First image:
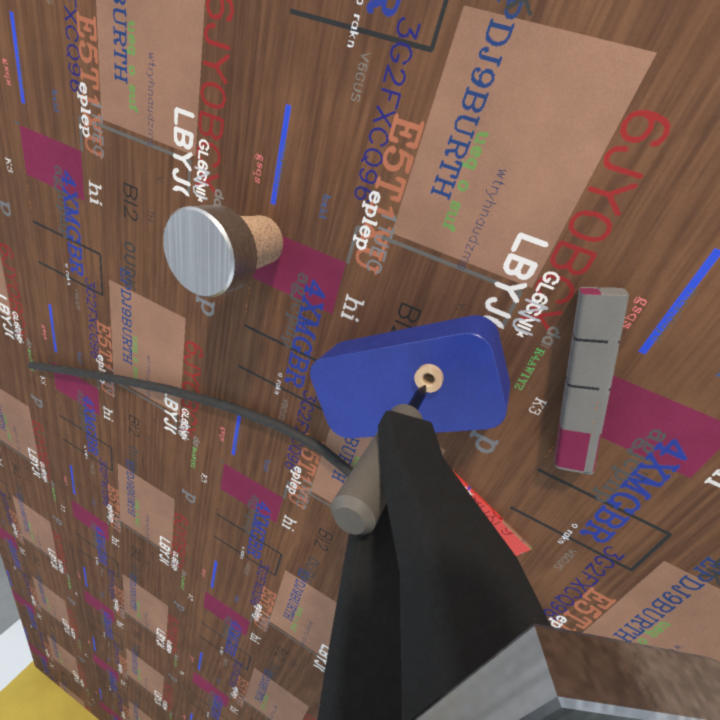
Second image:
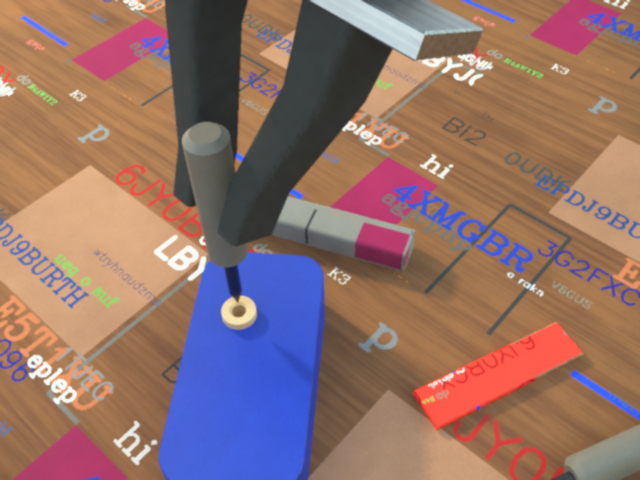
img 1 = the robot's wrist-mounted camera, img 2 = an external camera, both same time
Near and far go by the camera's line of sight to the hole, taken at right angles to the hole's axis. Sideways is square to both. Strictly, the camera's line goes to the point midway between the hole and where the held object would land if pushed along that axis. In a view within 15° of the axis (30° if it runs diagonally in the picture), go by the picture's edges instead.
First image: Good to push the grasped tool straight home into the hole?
Yes. It's lined up and straight, so push it straight in.
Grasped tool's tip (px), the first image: (425, 385)
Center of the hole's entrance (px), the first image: (428, 379)
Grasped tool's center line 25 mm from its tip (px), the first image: (407, 416)
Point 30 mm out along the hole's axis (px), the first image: (407, 416)
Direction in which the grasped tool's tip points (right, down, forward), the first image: [0.38, -0.37, 0.85]
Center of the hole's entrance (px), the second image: (238, 309)
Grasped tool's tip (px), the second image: (237, 301)
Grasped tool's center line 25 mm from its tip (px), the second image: (228, 255)
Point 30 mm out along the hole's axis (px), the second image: (227, 254)
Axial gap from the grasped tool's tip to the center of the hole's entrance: 4.8 mm
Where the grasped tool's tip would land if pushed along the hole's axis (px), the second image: (239, 309)
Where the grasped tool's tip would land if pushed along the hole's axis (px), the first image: (428, 380)
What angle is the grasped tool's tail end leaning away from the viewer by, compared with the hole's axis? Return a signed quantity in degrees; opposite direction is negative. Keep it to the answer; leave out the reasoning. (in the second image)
0.0
